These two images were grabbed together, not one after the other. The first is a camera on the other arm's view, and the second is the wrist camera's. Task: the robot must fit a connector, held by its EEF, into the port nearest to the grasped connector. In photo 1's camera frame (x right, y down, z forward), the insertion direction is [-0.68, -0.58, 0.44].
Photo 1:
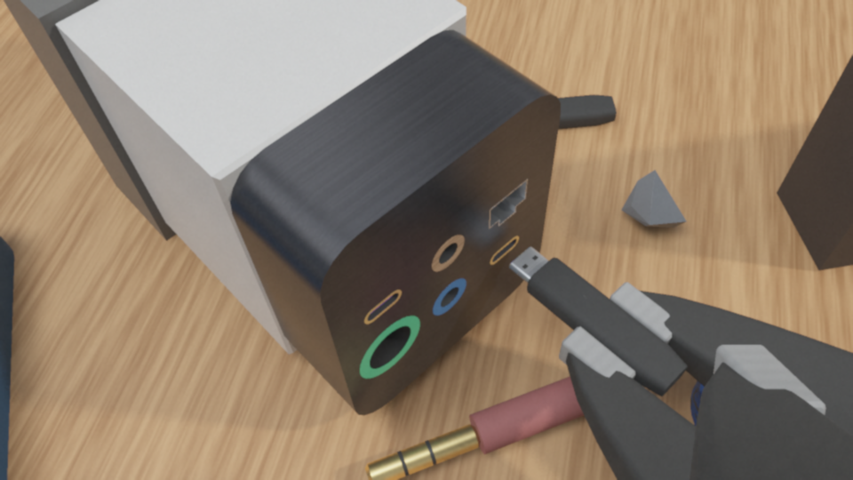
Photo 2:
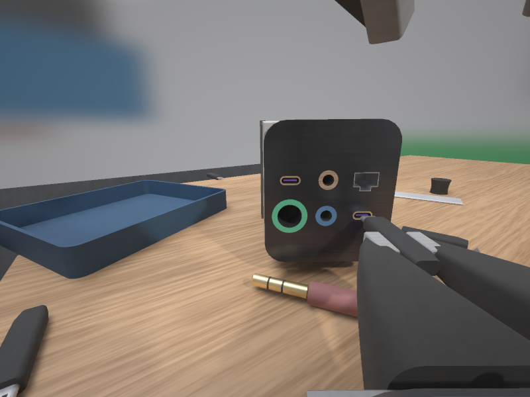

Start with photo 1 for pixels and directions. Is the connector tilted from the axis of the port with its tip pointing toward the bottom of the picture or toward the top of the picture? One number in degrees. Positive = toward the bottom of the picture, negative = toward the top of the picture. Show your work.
Tip at [519, 256]
30 mm back along its center line: [614, 333]
If it were straight, that would be at [614, 333]
The difference has a component of 0.0 px toward the bottom of the picture
At about 4.3 px/mm, that's 0.0 / 4.3 = 0.0 mm
Its tail end leans asin(0.0 / 30) = 0° that way
Answer: 0

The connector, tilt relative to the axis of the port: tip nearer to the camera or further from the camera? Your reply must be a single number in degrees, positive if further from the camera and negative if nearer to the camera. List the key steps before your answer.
If it were straight, the connector would be seen about 70° from end-on
It's seen about 70° from end-on
Its tail end leans 70 - 70 = 0°
Answer: 0

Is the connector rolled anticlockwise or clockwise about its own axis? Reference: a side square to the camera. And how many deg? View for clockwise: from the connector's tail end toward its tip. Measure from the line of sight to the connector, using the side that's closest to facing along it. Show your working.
Across its tip, its midline runs from [508, 266] to [530, 247]
Square to the camera, that would run from [509, 269] to [530, 244]
So it's rolled about 28° clockwise
Answer: 28° clockwise
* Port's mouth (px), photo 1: [504, 250]
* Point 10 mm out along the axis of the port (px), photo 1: [534, 274]
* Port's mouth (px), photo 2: [362, 215]
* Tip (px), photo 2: [368, 218]
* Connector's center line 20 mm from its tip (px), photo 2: [387, 234]
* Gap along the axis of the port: 4.1 mm
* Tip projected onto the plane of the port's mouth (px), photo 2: [364, 215]
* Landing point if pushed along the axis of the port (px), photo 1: [507, 247]
